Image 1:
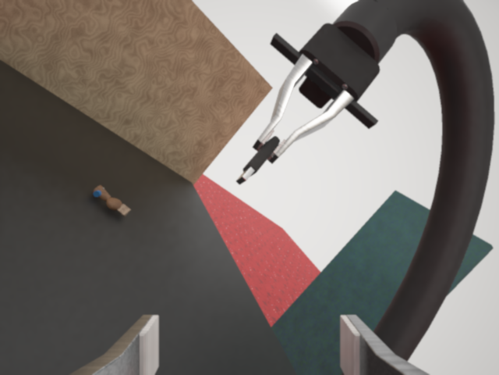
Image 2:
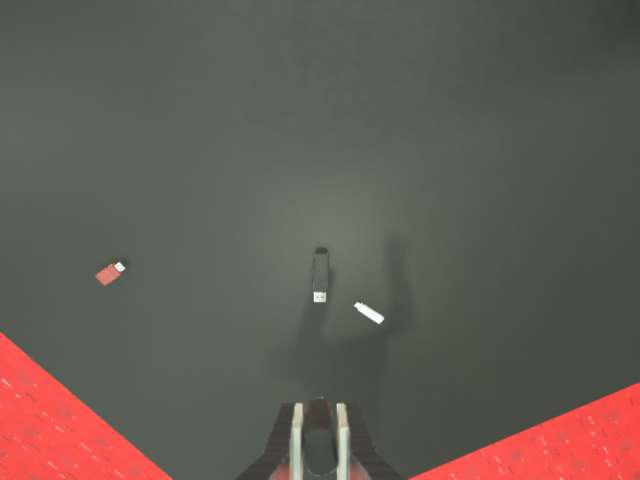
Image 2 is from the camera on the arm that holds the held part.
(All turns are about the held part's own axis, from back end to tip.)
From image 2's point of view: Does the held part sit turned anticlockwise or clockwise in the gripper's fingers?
anticlockwise
